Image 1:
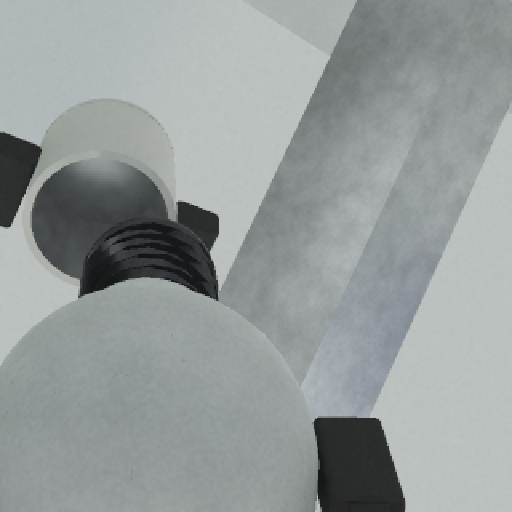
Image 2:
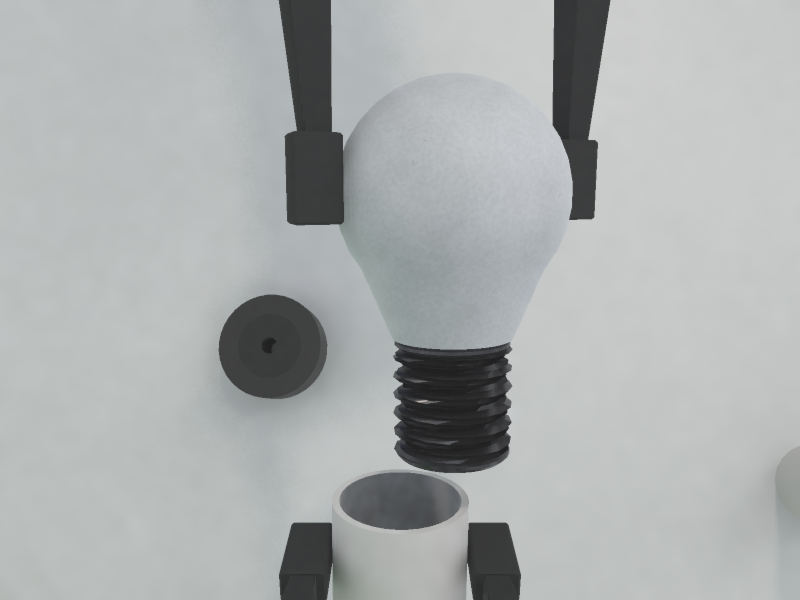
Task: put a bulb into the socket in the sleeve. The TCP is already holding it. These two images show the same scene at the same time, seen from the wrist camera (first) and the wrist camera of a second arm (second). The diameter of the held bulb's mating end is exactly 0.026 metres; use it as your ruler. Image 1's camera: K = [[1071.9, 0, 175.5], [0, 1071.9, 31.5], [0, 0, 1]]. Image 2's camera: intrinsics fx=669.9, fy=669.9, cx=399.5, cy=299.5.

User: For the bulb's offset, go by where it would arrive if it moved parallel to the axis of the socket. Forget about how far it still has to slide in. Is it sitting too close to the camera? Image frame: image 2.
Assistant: Yes

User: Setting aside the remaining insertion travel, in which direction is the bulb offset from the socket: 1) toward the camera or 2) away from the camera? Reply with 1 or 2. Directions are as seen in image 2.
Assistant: 1

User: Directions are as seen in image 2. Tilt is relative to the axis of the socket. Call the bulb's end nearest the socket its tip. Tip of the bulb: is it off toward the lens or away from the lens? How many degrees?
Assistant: Toward the lens, 2°

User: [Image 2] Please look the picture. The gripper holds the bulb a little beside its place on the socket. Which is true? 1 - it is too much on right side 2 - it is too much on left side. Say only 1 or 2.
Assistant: 1
